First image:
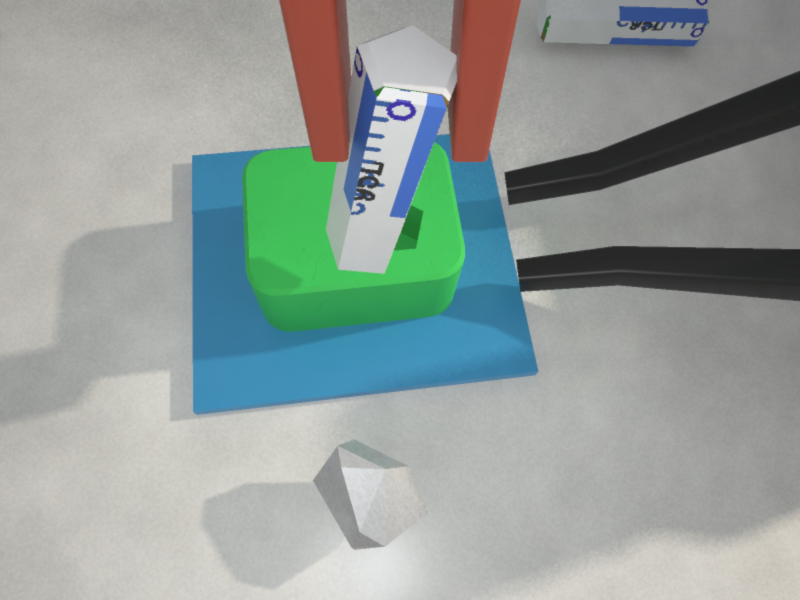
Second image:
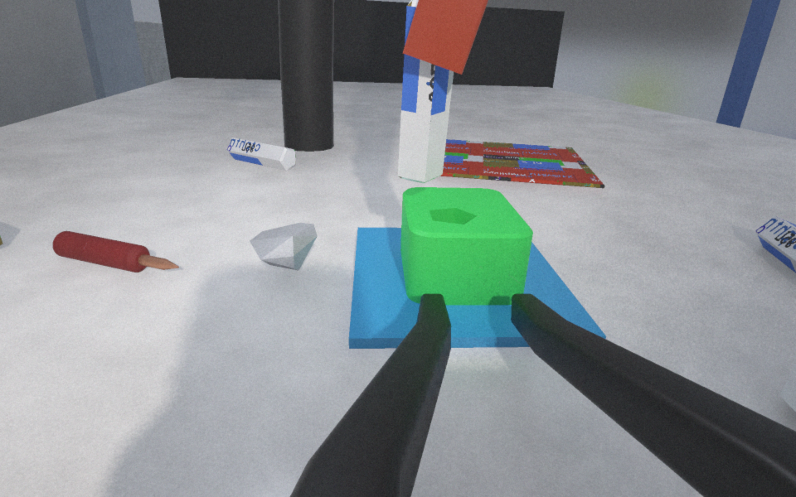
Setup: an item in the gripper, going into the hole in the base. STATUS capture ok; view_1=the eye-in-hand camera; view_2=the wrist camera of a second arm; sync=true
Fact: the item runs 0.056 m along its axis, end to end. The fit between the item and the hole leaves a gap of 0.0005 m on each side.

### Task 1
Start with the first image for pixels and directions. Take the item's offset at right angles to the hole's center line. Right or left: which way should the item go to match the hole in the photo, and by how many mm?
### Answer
Right, 6.9 mm
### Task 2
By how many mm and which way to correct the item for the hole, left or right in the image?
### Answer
6.9 mm right
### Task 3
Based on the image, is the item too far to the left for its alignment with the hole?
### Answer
Yes
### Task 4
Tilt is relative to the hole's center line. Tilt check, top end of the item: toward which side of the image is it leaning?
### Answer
Right
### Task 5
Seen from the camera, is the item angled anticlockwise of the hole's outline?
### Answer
No
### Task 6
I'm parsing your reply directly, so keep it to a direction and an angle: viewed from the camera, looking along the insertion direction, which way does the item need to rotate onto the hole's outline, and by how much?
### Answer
counterclockwise 8°
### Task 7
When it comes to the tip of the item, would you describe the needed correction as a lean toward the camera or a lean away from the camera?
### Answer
Away
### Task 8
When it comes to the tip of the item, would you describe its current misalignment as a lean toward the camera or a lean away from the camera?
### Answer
Toward
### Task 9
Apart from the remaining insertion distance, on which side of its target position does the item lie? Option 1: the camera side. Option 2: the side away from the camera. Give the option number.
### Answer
1
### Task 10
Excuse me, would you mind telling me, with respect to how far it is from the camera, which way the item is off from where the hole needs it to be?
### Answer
Too near the camera
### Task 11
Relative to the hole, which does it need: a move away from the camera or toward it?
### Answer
away
